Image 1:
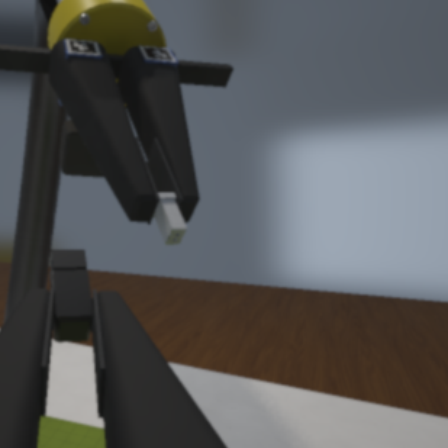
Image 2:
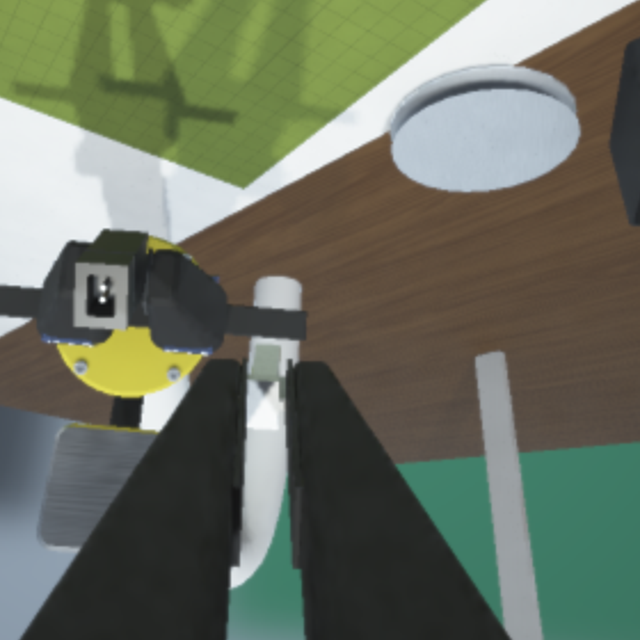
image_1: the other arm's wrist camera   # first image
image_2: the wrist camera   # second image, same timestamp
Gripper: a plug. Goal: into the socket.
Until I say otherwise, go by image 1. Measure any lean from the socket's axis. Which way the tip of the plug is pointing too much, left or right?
It points too much to the right.

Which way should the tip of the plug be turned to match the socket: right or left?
Left

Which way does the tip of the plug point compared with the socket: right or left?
Right

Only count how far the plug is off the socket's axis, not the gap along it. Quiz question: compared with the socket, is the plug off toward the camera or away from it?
Toward it

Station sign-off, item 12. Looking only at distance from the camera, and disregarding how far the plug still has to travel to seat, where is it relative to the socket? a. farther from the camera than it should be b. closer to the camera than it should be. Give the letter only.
b

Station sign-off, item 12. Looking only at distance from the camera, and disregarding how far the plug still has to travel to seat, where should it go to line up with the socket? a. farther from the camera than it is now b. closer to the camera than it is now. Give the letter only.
a

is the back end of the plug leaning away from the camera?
no

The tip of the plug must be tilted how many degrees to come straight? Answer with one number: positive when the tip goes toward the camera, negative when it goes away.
+4°

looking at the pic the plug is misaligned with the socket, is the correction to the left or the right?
to the left
